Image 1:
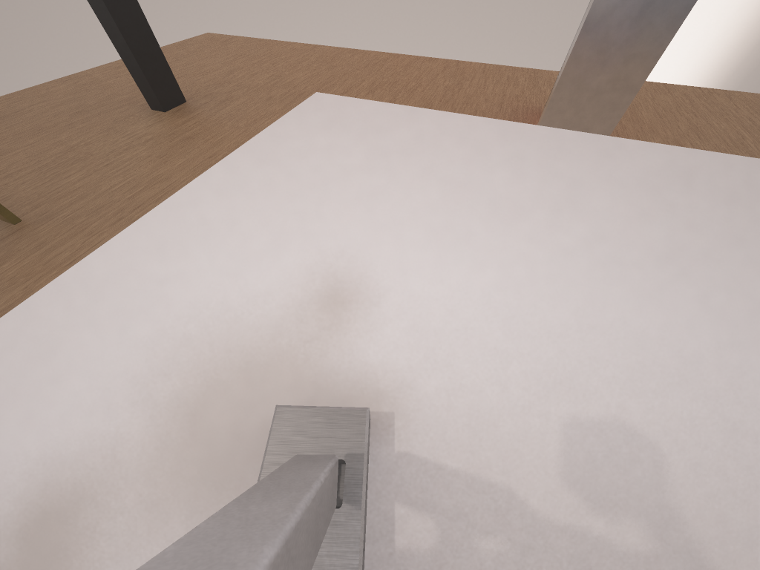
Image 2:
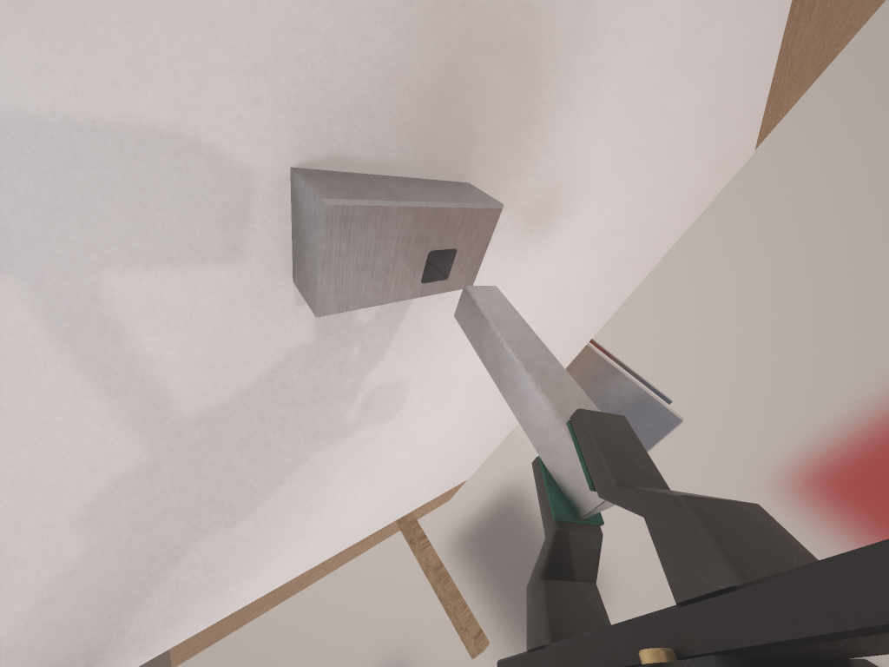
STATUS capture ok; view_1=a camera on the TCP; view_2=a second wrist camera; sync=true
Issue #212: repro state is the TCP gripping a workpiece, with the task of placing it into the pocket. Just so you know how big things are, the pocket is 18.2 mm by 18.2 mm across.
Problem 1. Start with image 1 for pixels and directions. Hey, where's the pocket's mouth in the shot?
(324, 482)
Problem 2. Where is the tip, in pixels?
(314, 481)
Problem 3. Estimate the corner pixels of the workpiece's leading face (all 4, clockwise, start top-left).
(293, 454), (338, 454), (336, 511), (287, 511)
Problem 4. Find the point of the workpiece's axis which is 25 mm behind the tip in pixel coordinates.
(294, 507)
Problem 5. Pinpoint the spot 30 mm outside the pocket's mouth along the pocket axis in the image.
(311, 479)
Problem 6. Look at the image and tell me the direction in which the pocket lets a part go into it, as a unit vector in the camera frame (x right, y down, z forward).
[-0.01, 0.61, 0.79]
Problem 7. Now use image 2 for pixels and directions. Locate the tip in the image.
(475, 301)
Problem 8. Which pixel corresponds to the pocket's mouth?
(439, 266)
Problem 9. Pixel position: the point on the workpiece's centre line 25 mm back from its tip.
(502, 339)
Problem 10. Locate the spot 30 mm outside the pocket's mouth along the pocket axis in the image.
(478, 301)
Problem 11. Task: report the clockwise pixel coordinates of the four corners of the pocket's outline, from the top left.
(428, 250), (457, 248), (447, 279), (420, 284)
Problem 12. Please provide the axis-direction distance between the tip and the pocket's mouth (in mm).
28.9
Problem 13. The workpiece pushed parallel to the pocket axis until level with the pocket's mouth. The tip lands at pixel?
(437, 267)
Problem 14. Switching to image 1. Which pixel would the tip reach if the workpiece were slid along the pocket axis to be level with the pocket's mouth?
(325, 484)
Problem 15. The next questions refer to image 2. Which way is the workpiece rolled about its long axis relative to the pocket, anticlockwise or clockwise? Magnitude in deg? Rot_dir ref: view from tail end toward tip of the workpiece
2 degrees anticlockwise
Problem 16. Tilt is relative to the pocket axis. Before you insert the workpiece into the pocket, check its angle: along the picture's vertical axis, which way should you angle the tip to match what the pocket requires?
Down
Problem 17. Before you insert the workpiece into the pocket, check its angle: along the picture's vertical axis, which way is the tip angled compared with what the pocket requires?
Up
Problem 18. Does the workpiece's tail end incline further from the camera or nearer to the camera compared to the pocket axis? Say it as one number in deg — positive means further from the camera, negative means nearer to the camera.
-13
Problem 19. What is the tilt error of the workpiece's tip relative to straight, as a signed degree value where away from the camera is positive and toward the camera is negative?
+13°
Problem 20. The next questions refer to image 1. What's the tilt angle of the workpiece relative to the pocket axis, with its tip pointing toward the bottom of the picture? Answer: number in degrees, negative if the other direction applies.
-16
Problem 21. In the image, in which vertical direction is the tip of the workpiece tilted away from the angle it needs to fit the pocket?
Up
